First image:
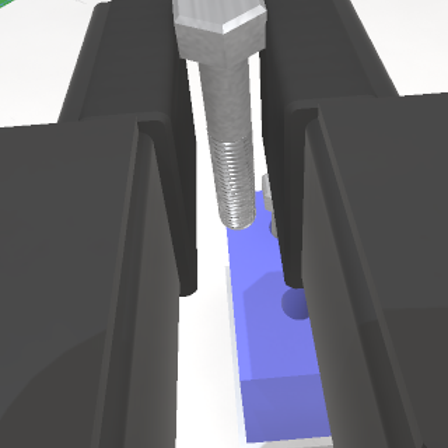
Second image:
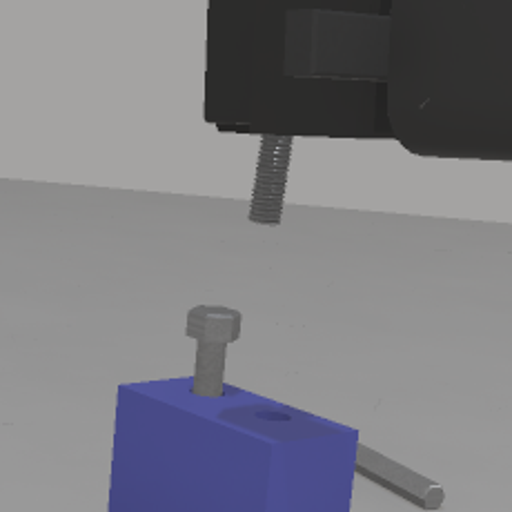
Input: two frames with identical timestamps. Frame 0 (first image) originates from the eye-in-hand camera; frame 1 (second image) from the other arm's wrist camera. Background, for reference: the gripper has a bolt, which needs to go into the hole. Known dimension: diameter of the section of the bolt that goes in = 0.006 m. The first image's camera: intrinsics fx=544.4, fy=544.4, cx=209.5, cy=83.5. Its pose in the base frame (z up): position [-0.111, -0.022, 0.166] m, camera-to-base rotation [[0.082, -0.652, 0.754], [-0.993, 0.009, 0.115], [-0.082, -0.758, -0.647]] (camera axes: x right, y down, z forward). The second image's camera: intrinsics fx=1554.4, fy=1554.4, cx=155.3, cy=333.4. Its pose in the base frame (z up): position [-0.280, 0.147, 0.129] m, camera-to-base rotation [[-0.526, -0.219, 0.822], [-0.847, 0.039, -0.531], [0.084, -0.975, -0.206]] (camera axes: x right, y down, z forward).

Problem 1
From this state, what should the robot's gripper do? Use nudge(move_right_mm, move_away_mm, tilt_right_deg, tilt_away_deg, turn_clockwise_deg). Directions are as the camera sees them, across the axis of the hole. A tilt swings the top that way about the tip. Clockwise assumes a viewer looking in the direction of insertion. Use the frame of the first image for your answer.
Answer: nudge(10.6, 5.3, 0, 5, 0)
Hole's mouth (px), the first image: (298, 303)
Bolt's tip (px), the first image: (237, 214)
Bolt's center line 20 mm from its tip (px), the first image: (230, 135)
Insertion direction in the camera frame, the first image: [0.08, 0.76, 0.65]
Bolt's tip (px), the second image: (264, 221)
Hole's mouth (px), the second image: (272, 416)
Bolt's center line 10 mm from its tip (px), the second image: (272, 166)
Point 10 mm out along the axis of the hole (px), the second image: (278, 364)
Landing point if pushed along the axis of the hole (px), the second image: (243, 427)
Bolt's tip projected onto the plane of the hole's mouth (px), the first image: (246, 326)
